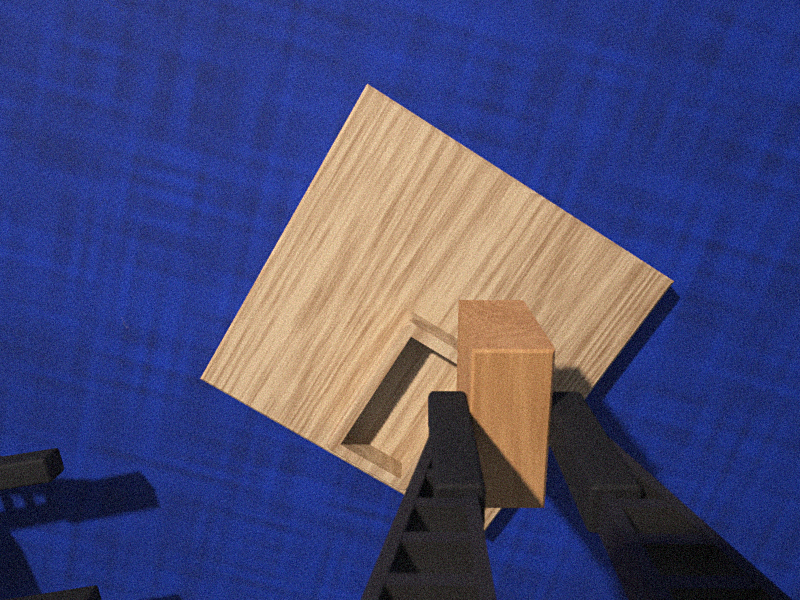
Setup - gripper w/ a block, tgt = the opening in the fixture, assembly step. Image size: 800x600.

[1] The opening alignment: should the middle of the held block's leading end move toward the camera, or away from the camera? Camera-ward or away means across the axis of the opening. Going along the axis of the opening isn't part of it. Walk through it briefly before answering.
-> Leading end at (488, 365), opening at (405, 410)
Gap along the axis ≈ 20.8 mm
Pushed straight in, it lands at (480, 338)
Its miss has a component of 65.1 px toward the camera
Scale that way ≈ 3.34 px/mm
Offset = 65.1 / 3.34 = 19.5 mm
=> away
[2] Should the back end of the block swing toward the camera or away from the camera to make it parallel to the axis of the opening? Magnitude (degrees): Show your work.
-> Leading end at (488, 365)
30 mm back along its center line: (507, 424)
If it were straight, that would be at (504, 419)
The difference has a component of 4.6 px away from the camera
At about 4.74 px/mm, that's 4.6 / 4.74 = 1.0 mm
Its back end leans asin(1.0 / 30) = 2° that way, so its leading end points toward the camera
=> toward, 2 degrees
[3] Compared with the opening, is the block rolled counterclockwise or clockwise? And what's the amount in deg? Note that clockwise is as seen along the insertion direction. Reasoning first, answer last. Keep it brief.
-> Across its leading end, its midline runs from (459, 365) to (517, 365)
Matched to the opening, that would run from (463, 350) to (512, 379)
So it's rolled about 32° counterclockwise
=> counterclockwise, 32 degrees
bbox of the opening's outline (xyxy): [340, 336, 474, 479]
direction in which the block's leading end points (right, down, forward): [0.02, -0.27, 0.96]
